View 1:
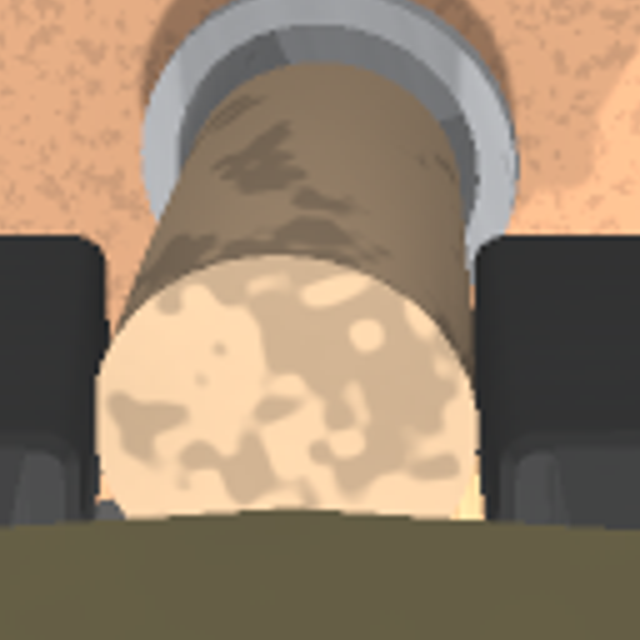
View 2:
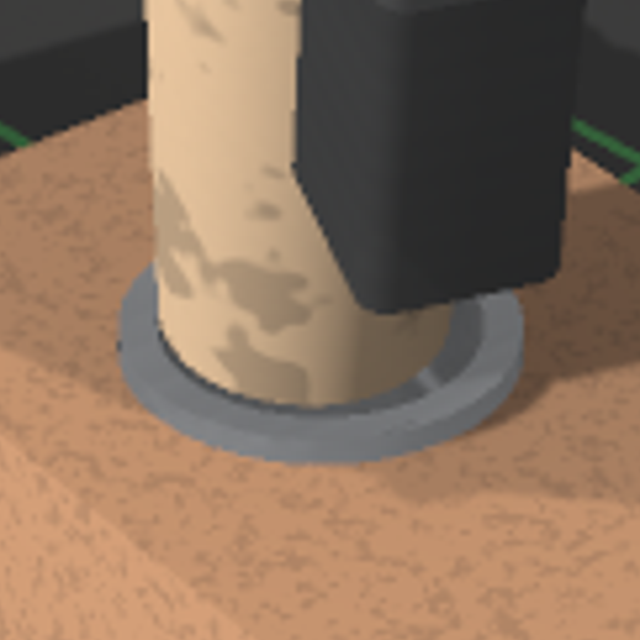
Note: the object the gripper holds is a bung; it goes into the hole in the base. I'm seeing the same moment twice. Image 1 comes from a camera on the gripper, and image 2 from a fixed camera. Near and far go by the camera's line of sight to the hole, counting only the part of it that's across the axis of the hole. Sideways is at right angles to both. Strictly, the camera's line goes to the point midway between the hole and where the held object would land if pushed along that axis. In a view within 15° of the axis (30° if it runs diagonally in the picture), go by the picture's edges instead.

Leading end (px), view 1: [323, 190]
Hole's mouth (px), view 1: [326, 168]
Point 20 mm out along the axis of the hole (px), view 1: [238, 368]
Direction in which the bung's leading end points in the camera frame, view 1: [0.08, -0.35, 0.93]
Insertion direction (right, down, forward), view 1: [0.18, -0.34, 0.92]
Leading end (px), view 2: [304, 310]
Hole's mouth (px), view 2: [320, 322]
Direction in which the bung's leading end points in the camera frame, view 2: [-0.03, 0.77, 0.63]
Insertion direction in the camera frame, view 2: [0.00, 0.83, 0.55]
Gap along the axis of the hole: 0.8 mm
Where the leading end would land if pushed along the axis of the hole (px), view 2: [304, 325]
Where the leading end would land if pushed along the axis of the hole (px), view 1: [325, 183]
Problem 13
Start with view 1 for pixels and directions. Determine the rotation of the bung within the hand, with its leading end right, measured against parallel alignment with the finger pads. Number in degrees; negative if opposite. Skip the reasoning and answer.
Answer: +4.3
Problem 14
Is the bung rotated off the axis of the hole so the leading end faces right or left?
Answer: Left
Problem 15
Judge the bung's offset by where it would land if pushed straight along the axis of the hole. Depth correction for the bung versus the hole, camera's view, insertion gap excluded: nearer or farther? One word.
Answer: nearer
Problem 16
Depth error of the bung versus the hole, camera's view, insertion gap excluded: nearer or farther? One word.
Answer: farther
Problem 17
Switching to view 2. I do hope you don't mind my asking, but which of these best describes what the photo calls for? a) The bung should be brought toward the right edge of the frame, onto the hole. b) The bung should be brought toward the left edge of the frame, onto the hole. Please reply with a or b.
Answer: a
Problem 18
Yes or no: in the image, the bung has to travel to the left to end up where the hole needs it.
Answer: No
